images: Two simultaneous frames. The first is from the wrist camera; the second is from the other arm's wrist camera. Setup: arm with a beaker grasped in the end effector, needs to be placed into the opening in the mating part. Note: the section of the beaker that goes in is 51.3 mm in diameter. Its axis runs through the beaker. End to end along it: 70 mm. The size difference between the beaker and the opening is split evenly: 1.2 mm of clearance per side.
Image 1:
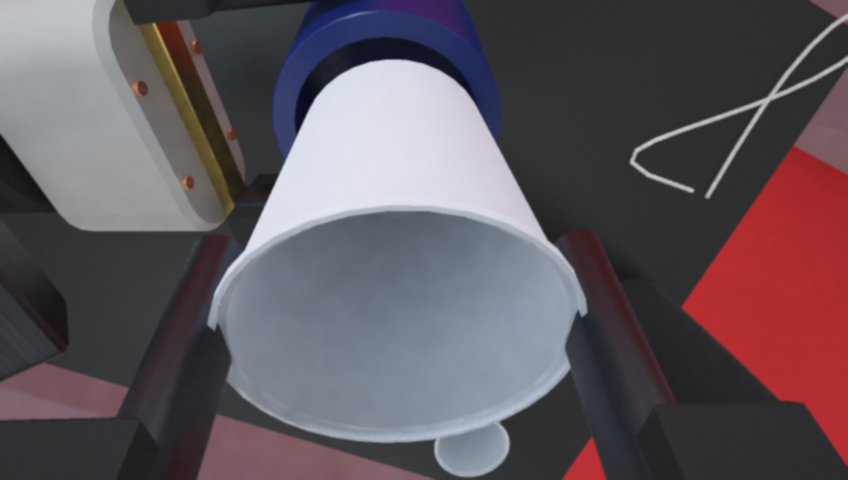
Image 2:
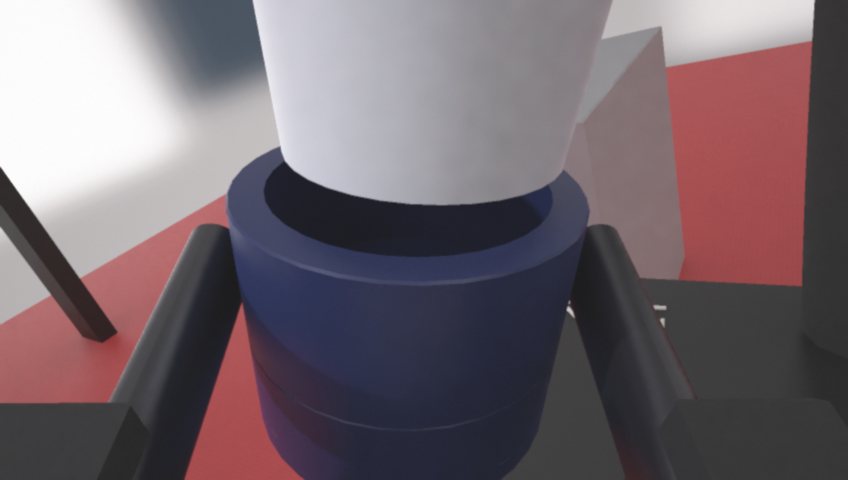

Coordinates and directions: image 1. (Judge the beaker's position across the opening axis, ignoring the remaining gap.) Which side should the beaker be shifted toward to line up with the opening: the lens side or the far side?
the lens side
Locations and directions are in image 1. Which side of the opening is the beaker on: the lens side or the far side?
the far side
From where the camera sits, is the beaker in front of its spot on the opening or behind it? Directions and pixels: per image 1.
behind
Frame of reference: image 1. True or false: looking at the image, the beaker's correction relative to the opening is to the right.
False
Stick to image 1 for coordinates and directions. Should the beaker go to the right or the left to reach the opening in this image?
The left
